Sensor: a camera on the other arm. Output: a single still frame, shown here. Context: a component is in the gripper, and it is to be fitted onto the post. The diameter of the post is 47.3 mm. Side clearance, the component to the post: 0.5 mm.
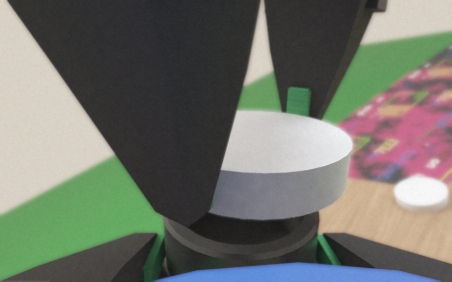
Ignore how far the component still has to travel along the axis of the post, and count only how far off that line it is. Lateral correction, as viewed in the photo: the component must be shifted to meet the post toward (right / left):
Left
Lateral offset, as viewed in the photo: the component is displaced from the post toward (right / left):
Right
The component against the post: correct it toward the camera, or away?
toward the camera
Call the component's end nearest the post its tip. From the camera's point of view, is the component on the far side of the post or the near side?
The far side
